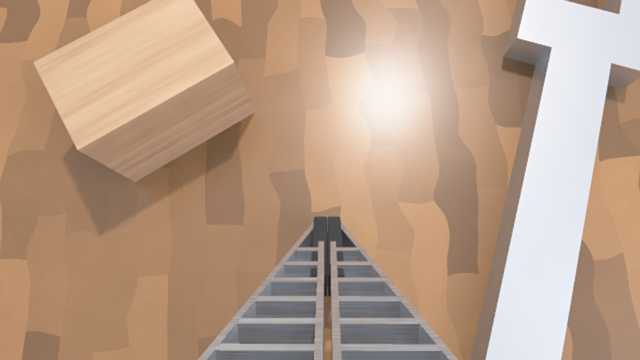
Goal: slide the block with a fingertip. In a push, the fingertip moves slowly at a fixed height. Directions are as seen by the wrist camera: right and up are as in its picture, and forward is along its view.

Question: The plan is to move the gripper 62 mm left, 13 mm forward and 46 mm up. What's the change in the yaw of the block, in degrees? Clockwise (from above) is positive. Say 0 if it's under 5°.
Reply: 0

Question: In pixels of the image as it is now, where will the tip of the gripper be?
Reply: (181, 116)

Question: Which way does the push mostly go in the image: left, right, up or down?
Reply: left

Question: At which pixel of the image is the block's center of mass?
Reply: (157, 90)

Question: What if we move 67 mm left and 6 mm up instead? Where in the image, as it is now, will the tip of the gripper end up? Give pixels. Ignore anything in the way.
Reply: (159, 211)

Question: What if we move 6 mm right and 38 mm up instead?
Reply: (342, 129)
